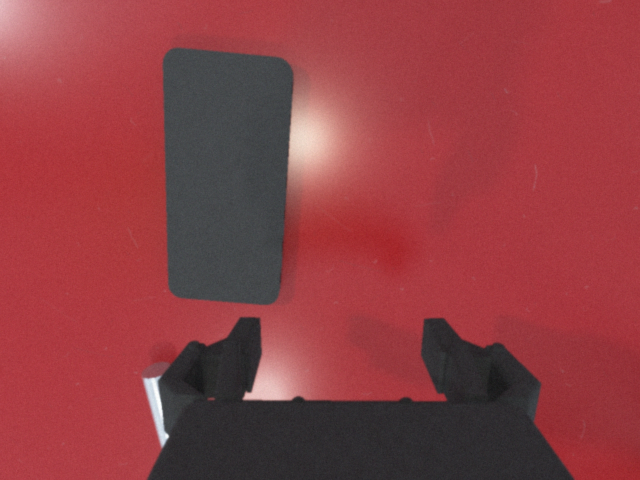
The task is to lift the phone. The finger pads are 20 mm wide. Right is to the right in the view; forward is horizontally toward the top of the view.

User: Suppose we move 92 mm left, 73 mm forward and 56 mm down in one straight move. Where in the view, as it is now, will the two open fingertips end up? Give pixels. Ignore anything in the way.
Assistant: [110, 171] and [245, 172]

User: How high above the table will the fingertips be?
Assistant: -4 mm

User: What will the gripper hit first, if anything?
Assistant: The phone

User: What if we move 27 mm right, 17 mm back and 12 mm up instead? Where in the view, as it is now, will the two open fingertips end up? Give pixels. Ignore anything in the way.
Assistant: [317, 382] and [484, 383]

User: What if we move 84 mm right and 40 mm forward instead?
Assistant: [441, 257] and [612, 258]

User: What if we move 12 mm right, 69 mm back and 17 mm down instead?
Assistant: [291, 426] and [426, 427]

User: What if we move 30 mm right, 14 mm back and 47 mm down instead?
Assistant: [322, 317] and [449, 317]
